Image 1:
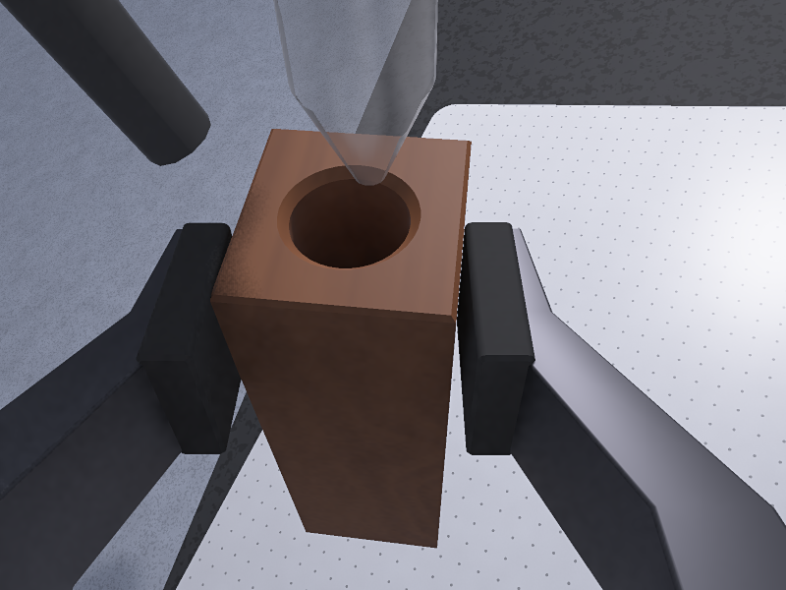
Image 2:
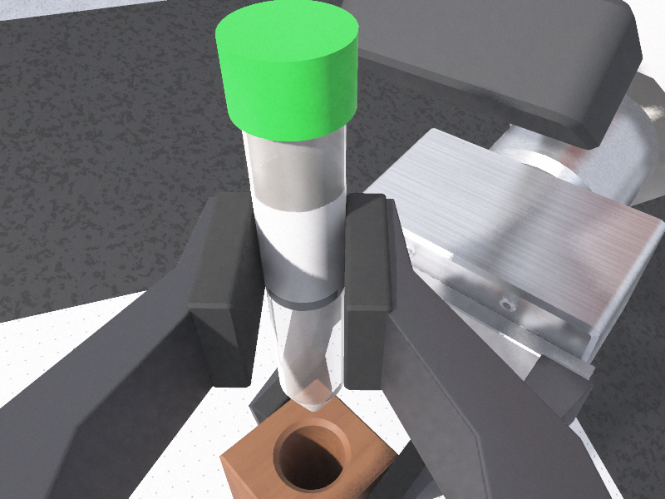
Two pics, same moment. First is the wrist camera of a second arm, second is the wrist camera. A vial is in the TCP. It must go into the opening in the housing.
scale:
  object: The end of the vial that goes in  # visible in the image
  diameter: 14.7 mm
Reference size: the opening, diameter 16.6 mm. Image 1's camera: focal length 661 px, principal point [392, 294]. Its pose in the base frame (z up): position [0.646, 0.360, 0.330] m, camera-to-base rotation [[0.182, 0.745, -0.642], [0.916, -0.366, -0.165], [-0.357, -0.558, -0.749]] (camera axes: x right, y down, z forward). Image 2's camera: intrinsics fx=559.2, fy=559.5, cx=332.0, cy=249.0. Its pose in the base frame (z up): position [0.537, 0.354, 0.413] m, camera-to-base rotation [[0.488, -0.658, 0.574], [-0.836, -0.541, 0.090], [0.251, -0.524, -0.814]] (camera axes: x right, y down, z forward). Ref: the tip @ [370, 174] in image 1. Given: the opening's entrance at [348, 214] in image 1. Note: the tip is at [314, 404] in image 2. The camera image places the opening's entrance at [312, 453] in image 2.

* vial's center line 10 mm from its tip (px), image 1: [364, 100]
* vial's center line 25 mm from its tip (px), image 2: [309, 344]
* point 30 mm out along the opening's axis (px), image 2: [307, 389]
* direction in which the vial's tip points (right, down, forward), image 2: [0.01, 0.70, 0.71]
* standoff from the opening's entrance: 12.1 mm
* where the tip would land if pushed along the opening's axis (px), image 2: [315, 429]
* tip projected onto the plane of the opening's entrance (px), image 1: [375, 244]
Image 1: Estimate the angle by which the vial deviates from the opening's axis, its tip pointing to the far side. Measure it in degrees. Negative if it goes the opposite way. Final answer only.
-1
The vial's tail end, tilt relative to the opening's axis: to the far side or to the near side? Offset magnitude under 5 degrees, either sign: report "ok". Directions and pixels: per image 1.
ok
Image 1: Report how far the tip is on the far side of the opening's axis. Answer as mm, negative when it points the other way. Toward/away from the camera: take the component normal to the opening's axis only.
-5.9
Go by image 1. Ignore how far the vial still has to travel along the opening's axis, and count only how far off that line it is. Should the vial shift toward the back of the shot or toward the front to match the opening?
Toward the back
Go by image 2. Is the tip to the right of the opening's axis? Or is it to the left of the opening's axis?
right
